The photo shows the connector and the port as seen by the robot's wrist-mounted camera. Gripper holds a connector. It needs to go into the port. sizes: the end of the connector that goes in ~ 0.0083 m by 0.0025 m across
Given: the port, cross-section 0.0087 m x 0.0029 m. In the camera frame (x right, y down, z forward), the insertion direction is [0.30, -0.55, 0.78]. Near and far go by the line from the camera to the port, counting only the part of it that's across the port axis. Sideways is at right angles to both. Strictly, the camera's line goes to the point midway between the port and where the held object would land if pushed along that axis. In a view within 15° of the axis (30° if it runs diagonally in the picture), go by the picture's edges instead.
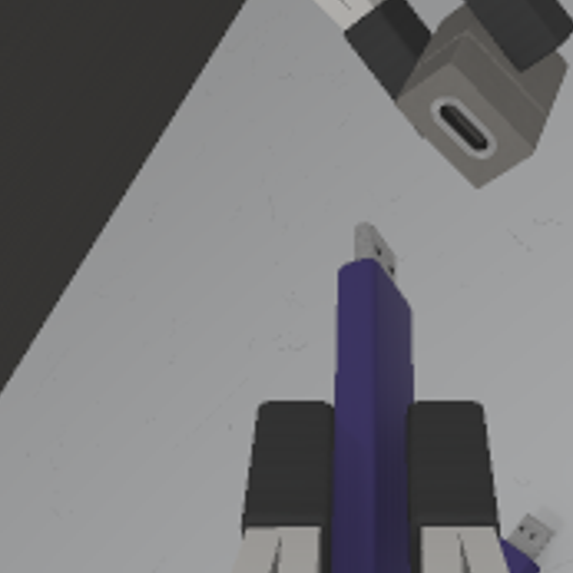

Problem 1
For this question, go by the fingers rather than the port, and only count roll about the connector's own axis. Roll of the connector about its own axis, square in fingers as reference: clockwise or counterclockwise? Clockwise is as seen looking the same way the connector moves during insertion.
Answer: counterclockwise

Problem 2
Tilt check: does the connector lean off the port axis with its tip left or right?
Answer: left

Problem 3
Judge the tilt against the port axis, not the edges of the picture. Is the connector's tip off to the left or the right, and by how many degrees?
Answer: The left, 20.4°

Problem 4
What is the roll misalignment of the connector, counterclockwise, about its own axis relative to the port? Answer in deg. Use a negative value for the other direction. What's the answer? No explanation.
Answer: -22.8

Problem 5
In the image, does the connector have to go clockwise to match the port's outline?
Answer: No.

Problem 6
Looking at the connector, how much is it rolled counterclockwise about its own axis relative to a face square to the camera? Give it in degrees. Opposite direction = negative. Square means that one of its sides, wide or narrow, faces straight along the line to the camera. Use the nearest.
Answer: 25.1

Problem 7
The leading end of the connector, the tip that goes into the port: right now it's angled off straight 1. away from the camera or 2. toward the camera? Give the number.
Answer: 2

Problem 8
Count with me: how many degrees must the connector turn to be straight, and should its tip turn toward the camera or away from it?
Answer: 3.6 degrees, away from the camera.

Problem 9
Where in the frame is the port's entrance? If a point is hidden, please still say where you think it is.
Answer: (463, 127)

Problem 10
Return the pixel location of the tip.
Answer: (375, 242)

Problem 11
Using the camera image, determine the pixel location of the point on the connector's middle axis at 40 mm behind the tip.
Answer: (375, 547)

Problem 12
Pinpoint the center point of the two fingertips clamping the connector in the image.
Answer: (370, 433)

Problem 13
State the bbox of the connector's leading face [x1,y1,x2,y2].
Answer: [354, 221, 395, 262]

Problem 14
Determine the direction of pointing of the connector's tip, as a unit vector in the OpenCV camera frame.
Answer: [-0.01, -0.71, 0.70]

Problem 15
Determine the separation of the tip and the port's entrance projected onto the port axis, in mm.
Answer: 28.2 mm

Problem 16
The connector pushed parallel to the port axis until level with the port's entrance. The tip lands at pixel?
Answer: (439, 117)

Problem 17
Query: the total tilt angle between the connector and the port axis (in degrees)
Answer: 20.7 deg
